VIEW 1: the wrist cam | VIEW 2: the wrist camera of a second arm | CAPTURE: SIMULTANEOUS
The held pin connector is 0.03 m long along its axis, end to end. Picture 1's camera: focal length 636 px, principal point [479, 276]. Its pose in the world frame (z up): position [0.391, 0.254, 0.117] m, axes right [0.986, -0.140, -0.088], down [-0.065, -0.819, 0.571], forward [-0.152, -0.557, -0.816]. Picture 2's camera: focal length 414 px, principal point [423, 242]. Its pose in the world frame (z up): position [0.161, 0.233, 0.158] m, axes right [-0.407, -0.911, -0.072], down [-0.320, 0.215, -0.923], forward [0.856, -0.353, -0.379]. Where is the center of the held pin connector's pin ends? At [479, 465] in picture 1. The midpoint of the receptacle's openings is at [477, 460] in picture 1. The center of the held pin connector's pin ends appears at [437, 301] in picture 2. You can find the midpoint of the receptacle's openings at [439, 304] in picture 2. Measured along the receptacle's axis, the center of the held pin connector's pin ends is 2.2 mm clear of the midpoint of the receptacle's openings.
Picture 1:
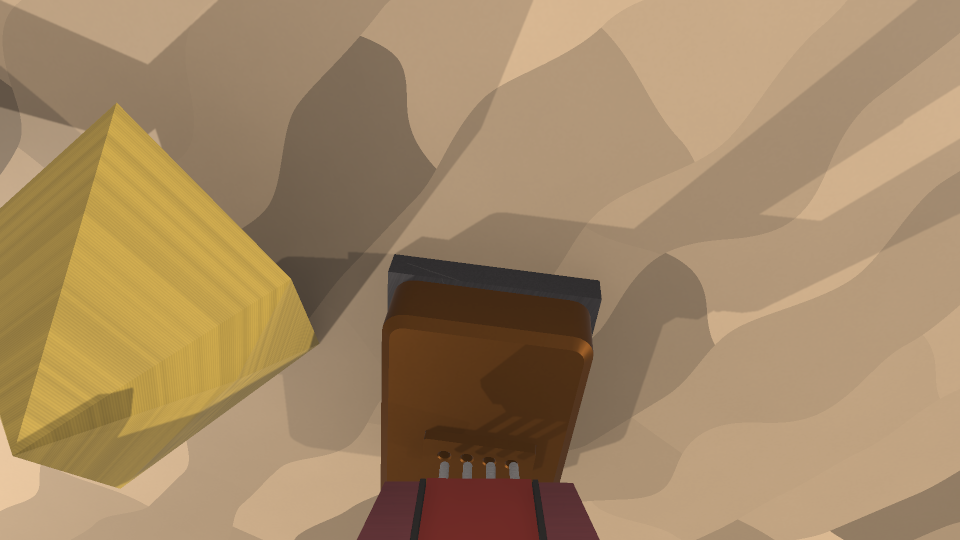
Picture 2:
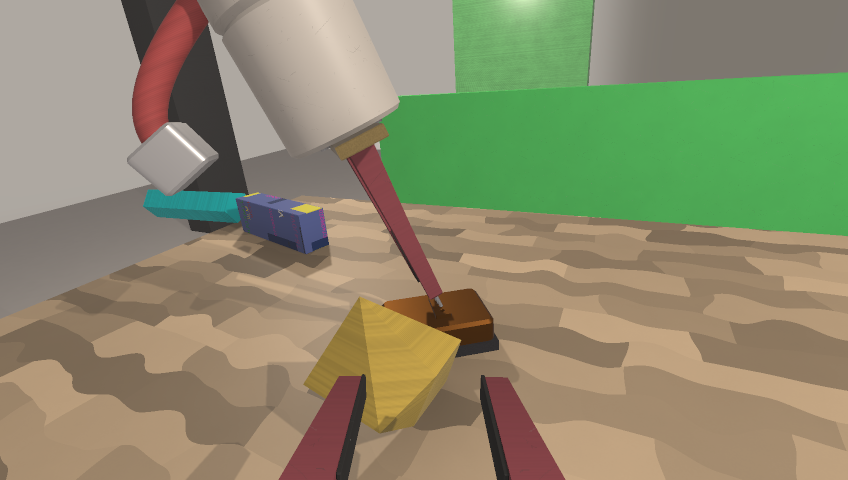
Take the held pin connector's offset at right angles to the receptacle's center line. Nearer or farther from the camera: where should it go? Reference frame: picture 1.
farther

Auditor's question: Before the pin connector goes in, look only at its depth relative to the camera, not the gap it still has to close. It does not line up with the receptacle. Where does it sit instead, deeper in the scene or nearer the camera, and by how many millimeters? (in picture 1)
Nearer the camera, 0.9 mm

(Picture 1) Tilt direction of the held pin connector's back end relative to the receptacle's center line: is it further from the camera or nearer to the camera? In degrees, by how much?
Nearer, 20.8 degrees

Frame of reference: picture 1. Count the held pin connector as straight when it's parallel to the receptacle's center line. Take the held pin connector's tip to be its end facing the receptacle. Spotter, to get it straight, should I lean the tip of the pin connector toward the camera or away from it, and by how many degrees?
Toward the camera, 20.8°

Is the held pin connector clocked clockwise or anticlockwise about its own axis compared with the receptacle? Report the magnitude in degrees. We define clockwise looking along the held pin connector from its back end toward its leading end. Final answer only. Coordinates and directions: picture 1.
Anticlockwise, 6.1 degrees

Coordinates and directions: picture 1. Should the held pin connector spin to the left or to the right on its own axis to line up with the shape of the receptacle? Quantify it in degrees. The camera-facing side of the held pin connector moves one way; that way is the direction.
Right, 6.1 degrees
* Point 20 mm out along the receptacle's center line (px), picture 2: [437, 275]

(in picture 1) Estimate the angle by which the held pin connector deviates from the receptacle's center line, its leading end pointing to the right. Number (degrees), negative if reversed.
-3.1

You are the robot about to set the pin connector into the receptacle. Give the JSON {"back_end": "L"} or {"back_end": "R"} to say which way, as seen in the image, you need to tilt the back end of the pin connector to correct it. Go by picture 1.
{"back_end": "L"}
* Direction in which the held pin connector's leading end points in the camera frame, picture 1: [0.00, -0.25, 0.97]
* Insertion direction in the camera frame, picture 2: [0.07, 0.92, 0.38]
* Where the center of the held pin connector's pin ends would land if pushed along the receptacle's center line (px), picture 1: [480, 457]
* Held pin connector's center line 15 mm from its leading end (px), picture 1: [478, 506]
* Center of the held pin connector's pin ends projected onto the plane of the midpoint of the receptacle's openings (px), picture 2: [437, 304]
